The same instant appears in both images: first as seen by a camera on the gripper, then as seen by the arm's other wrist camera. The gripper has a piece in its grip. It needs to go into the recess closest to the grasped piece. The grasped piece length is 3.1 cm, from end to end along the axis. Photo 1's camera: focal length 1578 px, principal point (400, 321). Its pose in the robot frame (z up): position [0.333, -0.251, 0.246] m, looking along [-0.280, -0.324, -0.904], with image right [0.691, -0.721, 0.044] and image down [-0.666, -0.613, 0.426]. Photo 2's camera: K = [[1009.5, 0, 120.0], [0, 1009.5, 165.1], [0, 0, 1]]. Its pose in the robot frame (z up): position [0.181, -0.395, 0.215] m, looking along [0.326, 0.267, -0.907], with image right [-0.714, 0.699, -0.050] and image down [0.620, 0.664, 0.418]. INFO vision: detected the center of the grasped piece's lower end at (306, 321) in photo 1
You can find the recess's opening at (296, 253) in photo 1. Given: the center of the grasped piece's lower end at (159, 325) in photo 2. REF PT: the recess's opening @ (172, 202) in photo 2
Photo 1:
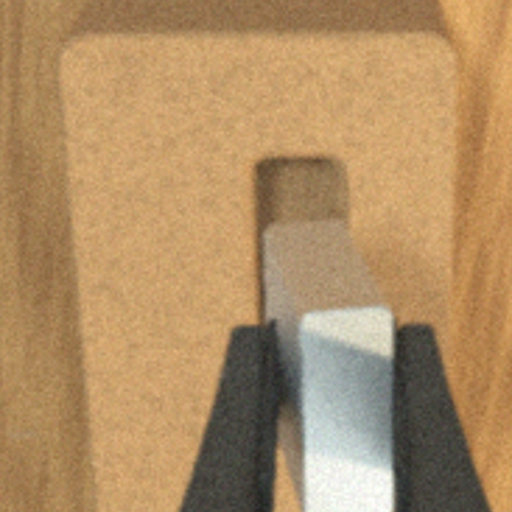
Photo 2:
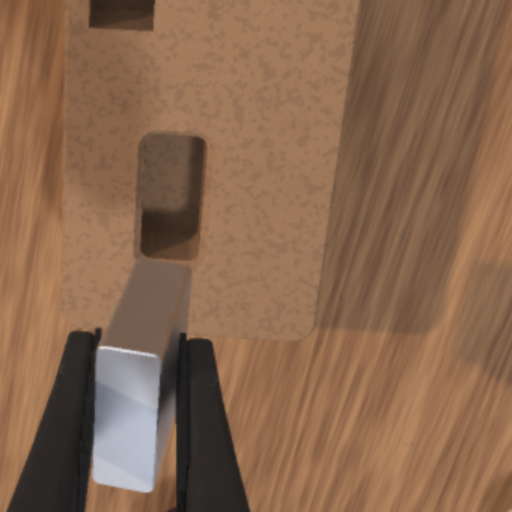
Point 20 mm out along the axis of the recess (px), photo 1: (294, 303)
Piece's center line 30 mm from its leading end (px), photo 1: (347, 418)
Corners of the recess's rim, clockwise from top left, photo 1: (250, 160), (338, 160), (340, 342), (257, 343)
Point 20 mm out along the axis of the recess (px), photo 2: (172, 243)
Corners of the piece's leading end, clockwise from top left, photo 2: (134, 256), (192, 265), (182, 391), (128, 381)
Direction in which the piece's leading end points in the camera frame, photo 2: [0.23, -0.41, 0.88]
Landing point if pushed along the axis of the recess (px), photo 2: (162, 228)
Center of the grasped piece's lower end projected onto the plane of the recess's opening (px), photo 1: (309, 214)

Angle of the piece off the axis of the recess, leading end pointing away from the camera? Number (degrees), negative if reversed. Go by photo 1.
1

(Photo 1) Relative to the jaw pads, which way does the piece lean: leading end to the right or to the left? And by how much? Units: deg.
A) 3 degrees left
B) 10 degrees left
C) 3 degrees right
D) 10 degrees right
B

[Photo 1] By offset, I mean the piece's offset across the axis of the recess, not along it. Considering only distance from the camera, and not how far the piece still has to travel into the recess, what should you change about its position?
Move it farther from the camera

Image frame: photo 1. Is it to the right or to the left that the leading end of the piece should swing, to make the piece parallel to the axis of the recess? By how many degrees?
Right, 10 degrees

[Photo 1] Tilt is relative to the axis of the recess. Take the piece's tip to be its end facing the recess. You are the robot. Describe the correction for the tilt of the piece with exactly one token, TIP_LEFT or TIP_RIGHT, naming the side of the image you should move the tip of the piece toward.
TIP_RIGHT

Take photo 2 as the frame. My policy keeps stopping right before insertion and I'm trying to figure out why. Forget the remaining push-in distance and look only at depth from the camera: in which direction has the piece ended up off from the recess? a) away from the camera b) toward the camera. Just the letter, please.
a

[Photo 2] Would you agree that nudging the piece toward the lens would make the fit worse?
No
